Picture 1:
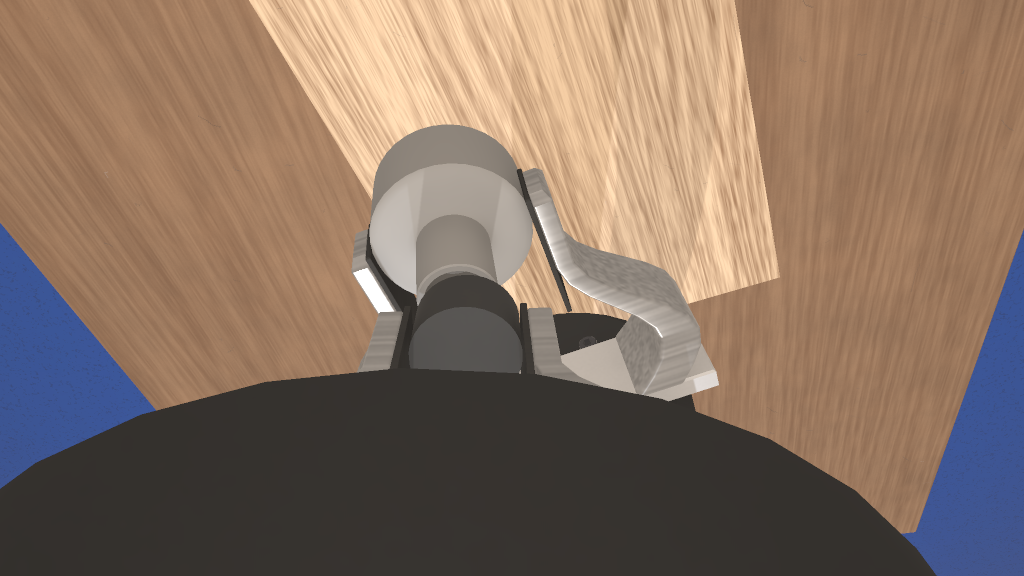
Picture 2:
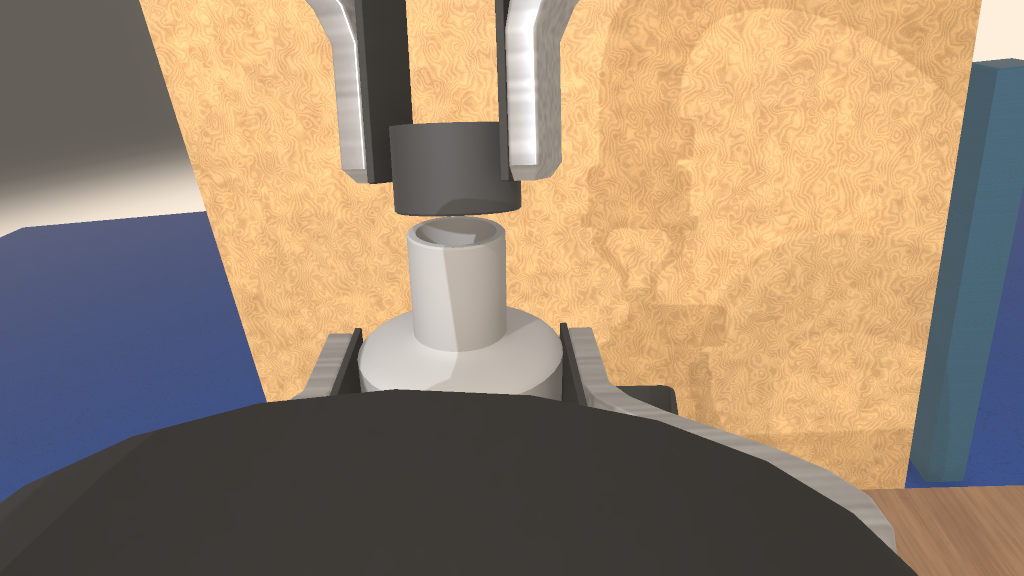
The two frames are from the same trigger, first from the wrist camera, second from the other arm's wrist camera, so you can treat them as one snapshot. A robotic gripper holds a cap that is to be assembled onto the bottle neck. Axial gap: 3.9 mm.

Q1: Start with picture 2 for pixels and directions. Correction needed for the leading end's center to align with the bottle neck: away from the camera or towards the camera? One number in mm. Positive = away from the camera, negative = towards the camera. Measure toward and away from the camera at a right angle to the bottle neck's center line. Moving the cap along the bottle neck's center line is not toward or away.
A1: +2.3

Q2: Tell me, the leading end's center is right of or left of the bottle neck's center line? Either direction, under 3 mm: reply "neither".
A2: neither

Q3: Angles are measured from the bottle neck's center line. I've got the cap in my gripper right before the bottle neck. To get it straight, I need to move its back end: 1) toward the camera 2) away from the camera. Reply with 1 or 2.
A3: 1

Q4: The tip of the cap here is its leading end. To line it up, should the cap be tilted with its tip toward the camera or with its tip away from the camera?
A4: Tilt it 13° with its tip away from the camera.
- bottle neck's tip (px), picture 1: [458, 298]
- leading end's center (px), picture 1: [467, 320]
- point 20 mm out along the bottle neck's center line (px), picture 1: [466, 380]
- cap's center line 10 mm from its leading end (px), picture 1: [466, 351]
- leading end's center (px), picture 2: [458, 210]
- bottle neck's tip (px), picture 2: [456, 230]
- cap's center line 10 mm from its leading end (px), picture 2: [455, 137]
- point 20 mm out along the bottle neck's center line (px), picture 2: [450, 90]
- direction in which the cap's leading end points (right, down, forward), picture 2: [0.03, 0.98, 0.20]
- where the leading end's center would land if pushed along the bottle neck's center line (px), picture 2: [459, 236]
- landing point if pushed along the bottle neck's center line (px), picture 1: [466, 306]

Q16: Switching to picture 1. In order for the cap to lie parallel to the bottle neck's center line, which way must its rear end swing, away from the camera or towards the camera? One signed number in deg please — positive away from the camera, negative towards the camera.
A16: +12

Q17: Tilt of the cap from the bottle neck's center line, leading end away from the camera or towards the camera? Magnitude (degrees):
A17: 12° away
